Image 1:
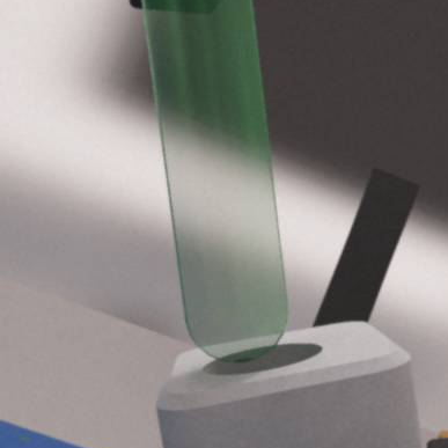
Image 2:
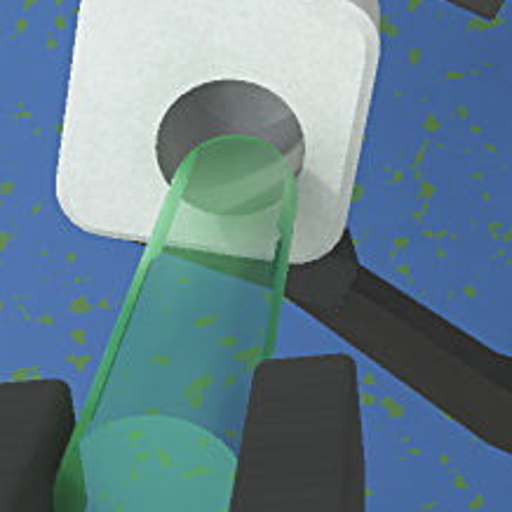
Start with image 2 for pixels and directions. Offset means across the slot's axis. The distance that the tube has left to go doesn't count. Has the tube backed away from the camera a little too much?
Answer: Yes
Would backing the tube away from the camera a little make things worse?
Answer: Yes
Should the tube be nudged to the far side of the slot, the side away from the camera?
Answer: No
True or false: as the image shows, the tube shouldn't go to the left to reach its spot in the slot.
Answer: False
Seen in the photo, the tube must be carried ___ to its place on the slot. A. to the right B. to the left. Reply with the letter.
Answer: B
